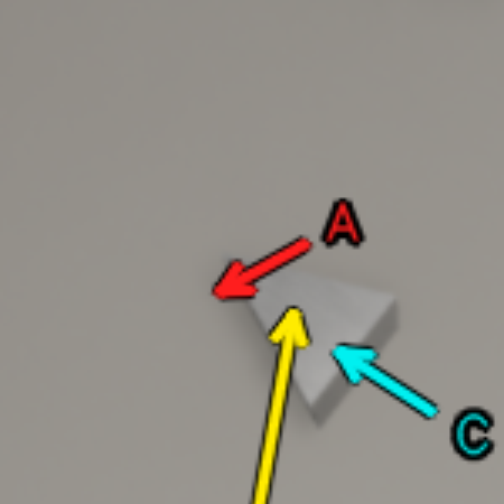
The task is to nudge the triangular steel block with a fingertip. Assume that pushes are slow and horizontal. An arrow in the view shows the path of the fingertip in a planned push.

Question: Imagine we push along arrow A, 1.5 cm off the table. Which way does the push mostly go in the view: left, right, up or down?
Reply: left

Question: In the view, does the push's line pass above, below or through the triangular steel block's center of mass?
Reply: Above it

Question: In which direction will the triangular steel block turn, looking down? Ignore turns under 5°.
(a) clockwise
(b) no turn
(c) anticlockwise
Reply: c
